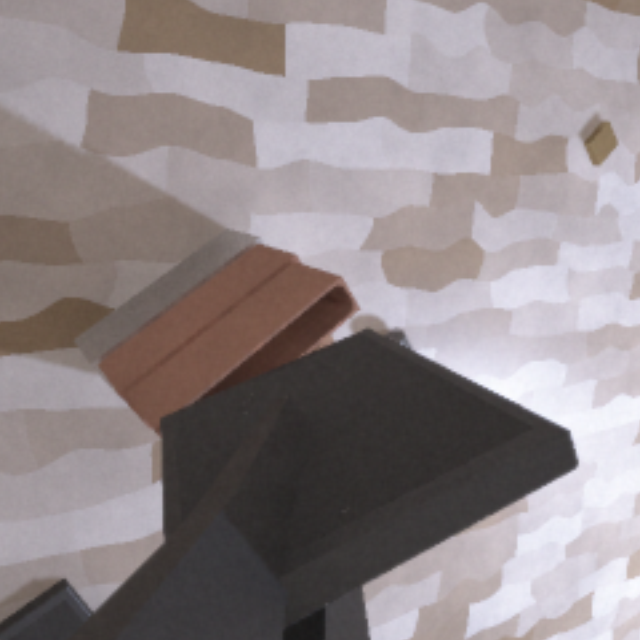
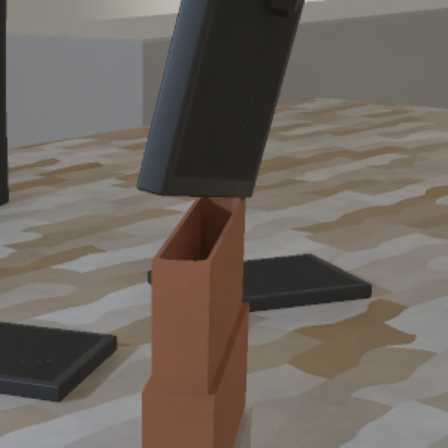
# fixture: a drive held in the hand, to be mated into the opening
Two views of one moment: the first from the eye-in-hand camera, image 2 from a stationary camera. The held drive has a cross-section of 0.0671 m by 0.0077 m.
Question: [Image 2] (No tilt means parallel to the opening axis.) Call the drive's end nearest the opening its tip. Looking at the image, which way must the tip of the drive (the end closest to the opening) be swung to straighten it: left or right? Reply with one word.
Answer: right

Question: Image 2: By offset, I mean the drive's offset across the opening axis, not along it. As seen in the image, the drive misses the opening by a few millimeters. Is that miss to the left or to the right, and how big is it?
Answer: To the left, 1.5 mm

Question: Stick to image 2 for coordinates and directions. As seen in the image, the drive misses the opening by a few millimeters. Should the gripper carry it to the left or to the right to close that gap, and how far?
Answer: To the right, 1.5 mm

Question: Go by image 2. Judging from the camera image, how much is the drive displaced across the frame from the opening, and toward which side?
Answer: 1.5 mm toward the left

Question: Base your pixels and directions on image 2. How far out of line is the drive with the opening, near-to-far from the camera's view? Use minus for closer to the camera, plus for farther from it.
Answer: +2.6 mm

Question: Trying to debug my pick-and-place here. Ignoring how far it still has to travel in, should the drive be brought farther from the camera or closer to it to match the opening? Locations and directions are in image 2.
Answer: Closer

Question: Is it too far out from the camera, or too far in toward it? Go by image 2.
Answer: Too far out from the camera, 2.6 mm.

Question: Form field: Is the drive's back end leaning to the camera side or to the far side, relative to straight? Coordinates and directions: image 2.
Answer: The back end leans 8° to the far side.

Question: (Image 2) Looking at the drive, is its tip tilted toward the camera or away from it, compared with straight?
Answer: toward
